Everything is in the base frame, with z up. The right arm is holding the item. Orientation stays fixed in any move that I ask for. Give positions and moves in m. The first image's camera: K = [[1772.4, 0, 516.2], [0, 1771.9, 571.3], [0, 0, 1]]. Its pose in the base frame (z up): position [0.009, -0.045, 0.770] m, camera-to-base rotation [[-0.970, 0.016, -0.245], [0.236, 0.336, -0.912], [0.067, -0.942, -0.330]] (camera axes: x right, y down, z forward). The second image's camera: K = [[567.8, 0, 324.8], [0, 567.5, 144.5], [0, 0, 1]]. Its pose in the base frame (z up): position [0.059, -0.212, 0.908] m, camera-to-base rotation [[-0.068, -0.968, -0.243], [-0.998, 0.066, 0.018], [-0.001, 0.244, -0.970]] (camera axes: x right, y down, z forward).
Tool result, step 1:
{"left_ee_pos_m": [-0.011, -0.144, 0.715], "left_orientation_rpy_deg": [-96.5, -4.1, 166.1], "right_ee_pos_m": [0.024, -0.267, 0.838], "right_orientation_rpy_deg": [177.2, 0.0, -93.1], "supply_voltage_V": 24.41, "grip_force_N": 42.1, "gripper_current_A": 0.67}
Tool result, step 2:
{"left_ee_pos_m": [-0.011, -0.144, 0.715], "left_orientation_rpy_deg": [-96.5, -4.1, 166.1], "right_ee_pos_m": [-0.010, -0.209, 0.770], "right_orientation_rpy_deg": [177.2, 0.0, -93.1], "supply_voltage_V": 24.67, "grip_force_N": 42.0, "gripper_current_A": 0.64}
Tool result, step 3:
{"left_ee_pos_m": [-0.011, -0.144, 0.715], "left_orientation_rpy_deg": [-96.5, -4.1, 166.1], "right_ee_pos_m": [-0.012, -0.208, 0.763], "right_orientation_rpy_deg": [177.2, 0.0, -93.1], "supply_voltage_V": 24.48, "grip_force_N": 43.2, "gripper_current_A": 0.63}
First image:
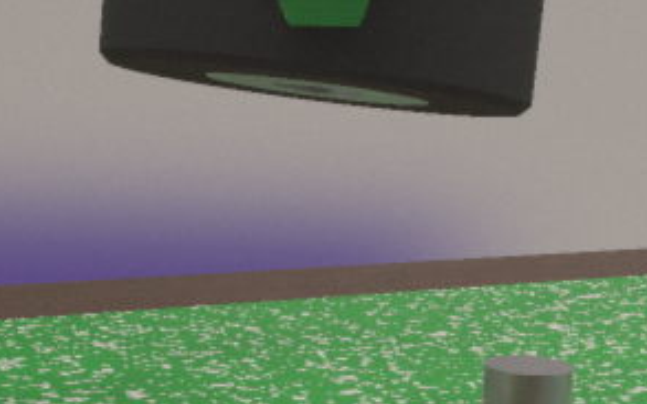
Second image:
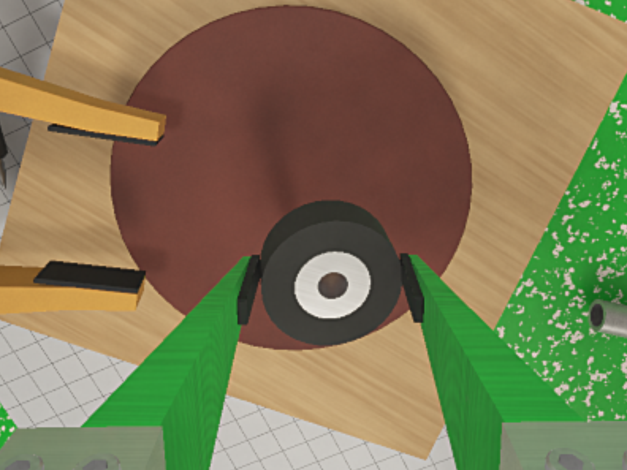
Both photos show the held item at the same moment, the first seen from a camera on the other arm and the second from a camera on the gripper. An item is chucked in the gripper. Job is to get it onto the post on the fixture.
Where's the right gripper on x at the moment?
-0.012 m

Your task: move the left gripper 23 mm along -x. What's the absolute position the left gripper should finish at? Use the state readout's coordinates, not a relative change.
[-0.034, -0.144, 0.715]
